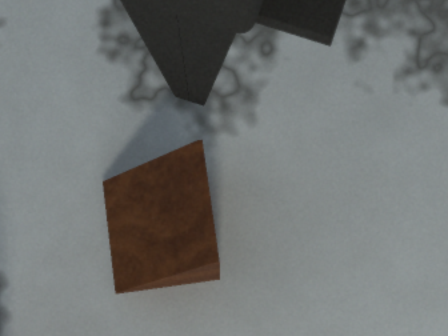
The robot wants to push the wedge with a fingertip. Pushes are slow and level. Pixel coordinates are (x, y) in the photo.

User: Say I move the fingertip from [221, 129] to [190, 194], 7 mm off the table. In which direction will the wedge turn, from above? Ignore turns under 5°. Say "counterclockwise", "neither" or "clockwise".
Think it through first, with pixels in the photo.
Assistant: In the photo, it goes mostly down.
The center of mass is at [174, 221]. Projected to the push's height, it's at [175, 225].
The push's line passes through the center of mass.
Pushing down, through the center of mass, slides it with almost no turn.
Answer: neither
